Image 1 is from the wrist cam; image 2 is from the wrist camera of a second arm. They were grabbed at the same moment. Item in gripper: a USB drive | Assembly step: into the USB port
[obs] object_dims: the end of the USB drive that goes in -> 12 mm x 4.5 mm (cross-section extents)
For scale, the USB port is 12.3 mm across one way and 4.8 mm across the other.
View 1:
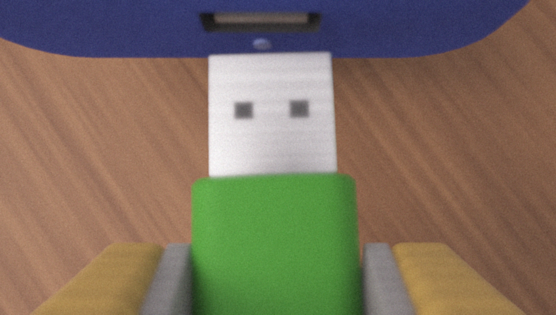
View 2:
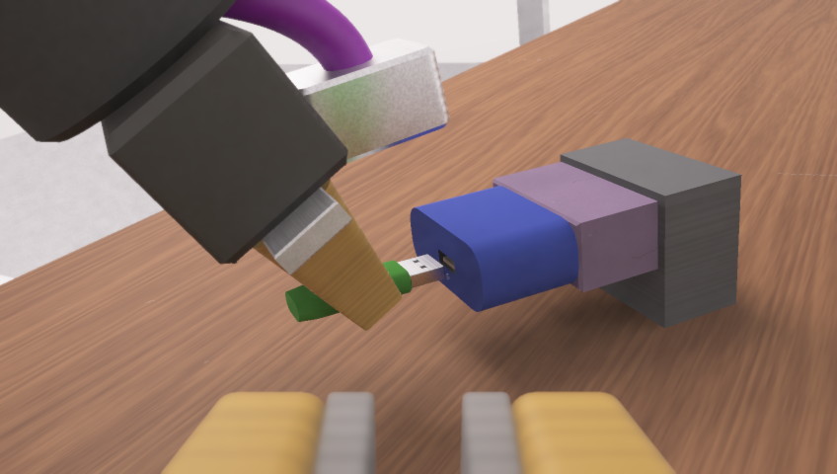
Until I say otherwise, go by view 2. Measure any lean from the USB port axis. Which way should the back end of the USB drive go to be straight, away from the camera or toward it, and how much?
Away from the camera, 1.9 degrees.
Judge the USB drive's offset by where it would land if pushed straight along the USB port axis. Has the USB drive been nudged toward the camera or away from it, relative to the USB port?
Toward it
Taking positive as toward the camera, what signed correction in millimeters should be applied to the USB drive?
-0.9 mm
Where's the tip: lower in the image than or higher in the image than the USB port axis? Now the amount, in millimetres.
lower, 0.4 mm
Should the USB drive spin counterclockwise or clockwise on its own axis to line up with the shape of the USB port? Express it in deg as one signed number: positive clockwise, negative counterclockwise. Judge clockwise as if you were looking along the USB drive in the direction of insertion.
0.0
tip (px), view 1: (270,60)
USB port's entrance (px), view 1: (260,22)
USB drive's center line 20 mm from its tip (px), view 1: (276,262)
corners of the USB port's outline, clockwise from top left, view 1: (196,12), (323,12), (318,32), (204,32)
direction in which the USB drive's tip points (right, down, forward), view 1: [-0.03, -0.99, 0.15]
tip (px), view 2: (436,266)
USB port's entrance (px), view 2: (446,261)
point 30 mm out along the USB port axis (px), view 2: (359,286)
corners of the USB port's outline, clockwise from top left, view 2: (438,248), (454,261), (455,275), (439,262)
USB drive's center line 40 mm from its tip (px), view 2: (317,299)
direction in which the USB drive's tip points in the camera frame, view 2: [0.90, -0.24, 0.36]
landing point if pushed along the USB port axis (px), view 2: (447,262)
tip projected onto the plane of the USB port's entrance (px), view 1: (270,22)
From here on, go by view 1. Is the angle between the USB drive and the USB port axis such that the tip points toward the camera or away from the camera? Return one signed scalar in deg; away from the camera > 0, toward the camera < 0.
1.0
